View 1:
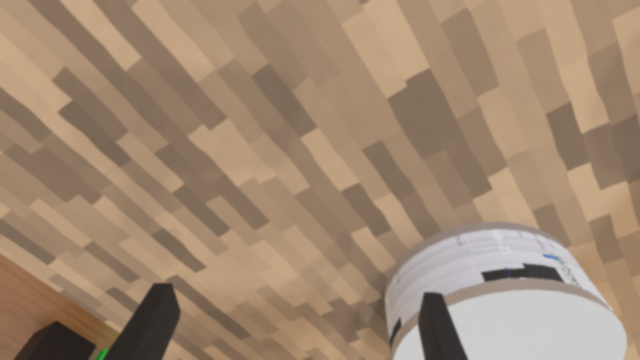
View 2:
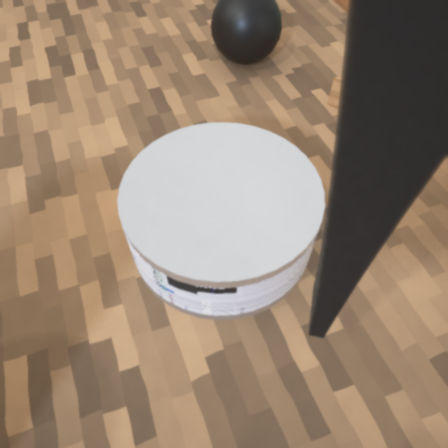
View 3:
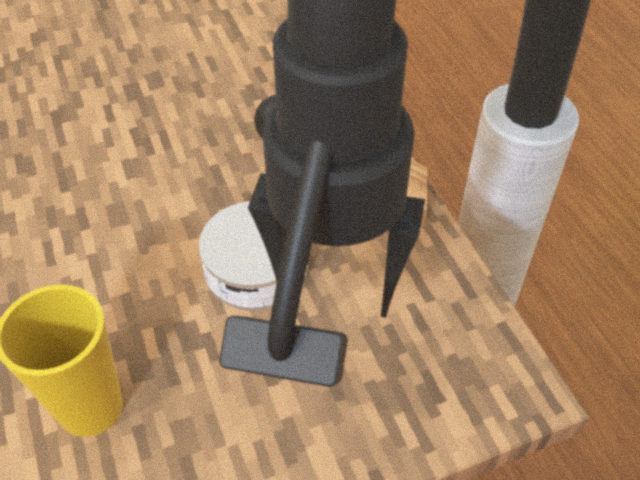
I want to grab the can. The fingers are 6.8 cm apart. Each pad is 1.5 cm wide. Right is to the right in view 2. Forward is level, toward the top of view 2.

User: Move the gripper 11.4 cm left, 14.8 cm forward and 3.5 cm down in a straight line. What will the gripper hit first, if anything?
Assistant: The can
